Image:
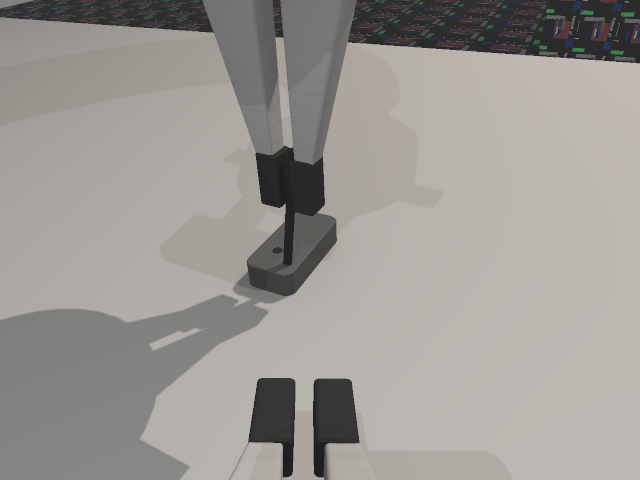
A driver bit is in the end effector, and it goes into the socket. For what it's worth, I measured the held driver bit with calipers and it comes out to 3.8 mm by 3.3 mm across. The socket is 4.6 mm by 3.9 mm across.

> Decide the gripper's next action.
Tilt the driver bit's rear end 6.8° left, pivoting on its tip. Move the driver bit 0.0034 m left and 0.0092 m away from the camera. Then slide it straight in.

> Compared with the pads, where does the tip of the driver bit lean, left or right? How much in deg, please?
Left, 4.6°

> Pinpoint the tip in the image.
(287, 263)

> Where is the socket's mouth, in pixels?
(277, 250)

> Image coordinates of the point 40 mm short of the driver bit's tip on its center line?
(292, 164)

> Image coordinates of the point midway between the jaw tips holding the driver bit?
(293, 204)

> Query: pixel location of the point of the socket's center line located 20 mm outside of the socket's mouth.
(272, 206)

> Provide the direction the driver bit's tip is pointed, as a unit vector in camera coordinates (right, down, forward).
[-0.07, 0.84, 0.53]

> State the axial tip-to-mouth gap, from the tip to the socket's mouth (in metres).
0.0003 m

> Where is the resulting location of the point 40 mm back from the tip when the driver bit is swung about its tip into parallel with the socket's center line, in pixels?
(278, 166)

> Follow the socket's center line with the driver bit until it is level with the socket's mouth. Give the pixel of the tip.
(287, 263)
